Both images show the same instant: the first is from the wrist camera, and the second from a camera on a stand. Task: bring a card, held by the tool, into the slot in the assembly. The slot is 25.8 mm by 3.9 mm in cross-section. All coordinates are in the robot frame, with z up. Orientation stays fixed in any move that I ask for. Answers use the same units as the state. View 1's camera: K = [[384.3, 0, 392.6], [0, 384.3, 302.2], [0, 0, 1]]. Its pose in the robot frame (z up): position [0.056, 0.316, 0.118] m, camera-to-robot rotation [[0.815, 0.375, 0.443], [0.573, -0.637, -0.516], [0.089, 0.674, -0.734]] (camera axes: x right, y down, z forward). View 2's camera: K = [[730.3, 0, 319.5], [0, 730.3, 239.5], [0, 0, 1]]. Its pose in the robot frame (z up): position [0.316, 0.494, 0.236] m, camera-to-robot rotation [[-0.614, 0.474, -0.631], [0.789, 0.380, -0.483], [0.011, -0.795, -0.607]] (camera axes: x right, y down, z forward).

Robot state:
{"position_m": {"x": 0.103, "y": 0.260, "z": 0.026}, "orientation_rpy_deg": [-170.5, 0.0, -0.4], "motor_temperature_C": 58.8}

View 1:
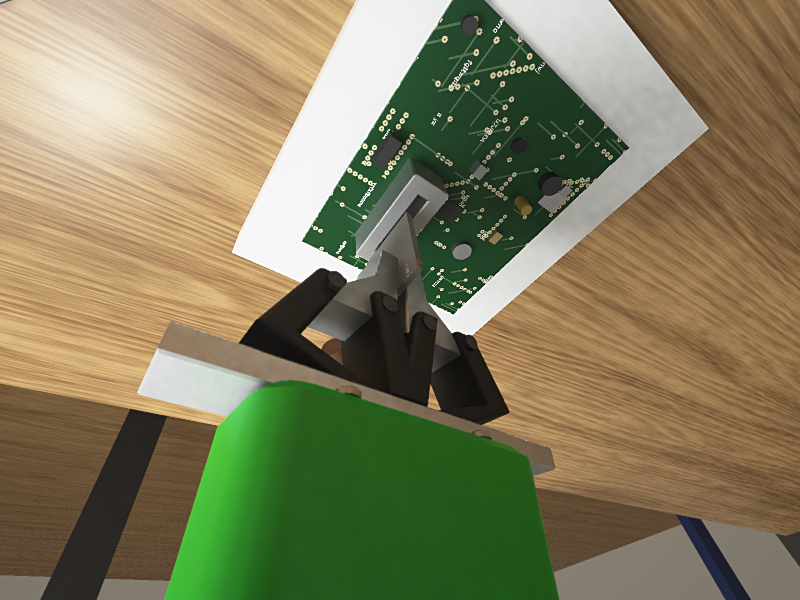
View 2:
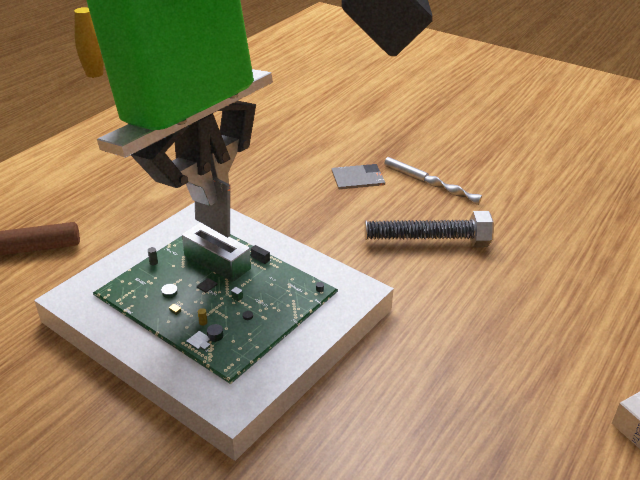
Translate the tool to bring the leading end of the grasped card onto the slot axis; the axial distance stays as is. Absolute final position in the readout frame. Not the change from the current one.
{"x": 0.106, "y": 0.264, "z": 0.026}
